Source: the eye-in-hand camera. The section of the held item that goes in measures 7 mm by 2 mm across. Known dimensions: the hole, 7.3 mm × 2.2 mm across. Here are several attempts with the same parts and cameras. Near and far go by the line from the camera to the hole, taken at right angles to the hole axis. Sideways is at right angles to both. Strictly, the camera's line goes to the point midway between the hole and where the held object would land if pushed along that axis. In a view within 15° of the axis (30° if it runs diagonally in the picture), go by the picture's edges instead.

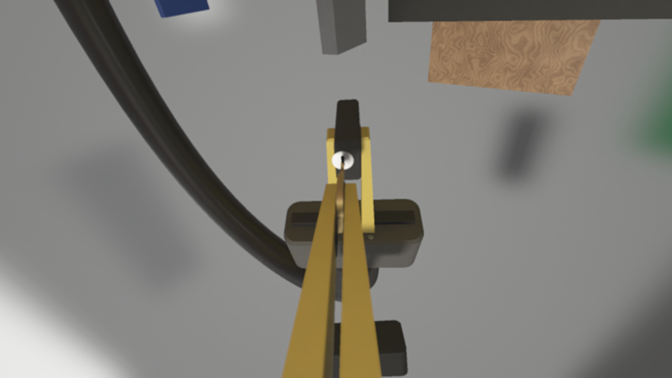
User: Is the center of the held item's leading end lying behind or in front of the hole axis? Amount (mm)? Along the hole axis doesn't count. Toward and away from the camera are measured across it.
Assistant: 0 mm
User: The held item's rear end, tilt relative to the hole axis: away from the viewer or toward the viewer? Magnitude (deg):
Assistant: 0 deg
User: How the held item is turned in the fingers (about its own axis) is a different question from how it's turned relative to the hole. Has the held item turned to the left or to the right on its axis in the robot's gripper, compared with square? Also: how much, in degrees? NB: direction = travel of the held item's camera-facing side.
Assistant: 0 deg
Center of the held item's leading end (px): (342, 165)
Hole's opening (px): (342, 160)
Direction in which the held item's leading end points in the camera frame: [0.04, -0.65, 0.76]

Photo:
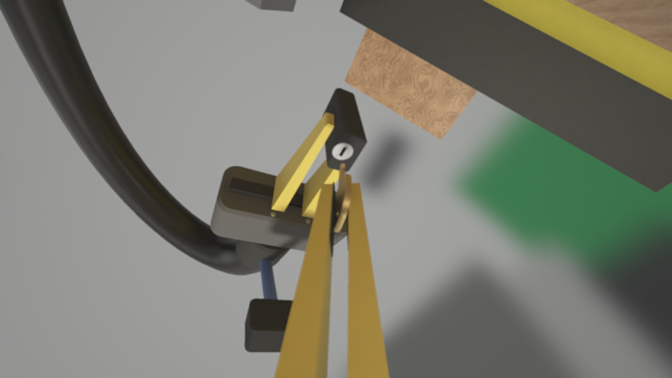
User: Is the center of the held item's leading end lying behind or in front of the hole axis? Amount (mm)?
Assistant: 0 mm
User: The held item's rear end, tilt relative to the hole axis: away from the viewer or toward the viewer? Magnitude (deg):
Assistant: Toward, 6 deg
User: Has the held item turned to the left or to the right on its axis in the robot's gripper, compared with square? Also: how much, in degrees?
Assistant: Right, 19 deg
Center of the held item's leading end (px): (342, 165)
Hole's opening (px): (342, 151)
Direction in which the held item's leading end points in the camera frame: [0.04, -0.65, 0.76]

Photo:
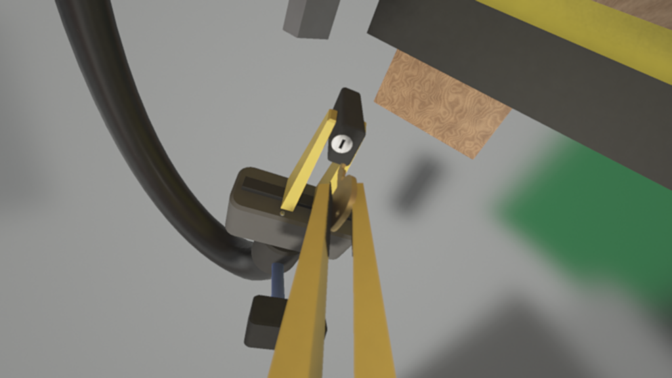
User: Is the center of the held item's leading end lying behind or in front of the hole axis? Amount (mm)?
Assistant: Behind, 4 mm
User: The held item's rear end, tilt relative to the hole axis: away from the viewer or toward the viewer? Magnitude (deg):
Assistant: Toward, 1 deg
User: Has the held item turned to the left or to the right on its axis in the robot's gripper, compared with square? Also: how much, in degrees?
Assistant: Right, 32 deg
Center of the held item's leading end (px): (342, 165)
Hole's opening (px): (341, 144)
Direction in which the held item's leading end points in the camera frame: [0.04, -0.65, 0.76]

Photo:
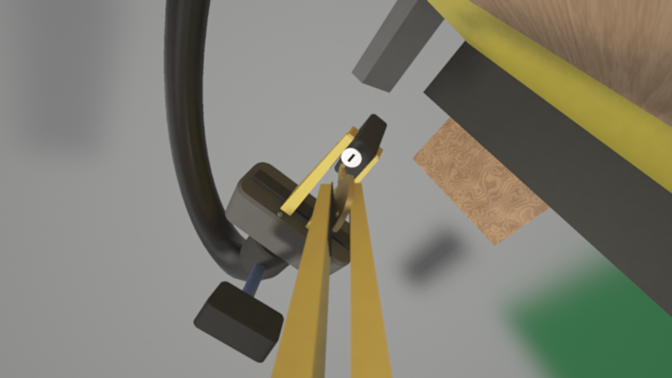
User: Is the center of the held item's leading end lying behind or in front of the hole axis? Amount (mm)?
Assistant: In front, 2 mm
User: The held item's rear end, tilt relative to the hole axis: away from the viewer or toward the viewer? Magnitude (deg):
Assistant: Away, 3 deg
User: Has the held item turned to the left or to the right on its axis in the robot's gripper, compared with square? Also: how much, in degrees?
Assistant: Right, 26 deg
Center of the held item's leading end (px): (342, 165)
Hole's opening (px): (351, 157)
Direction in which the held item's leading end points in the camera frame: [0.04, -0.65, 0.76]

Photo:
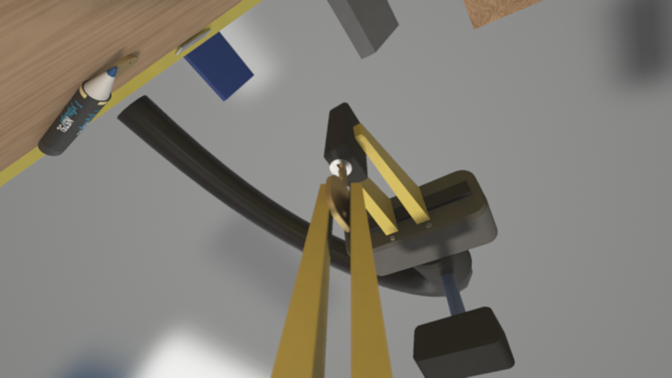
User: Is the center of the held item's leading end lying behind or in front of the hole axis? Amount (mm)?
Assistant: In front, 3 mm
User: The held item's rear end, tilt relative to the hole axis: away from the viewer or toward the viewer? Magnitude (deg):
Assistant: Away, 1 deg
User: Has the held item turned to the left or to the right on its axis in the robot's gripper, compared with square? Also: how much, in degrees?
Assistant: Left, 26 deg
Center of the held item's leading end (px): (342, 164)
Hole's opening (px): (340, 168)
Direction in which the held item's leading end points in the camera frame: [0.03, -0.66, 0.75]
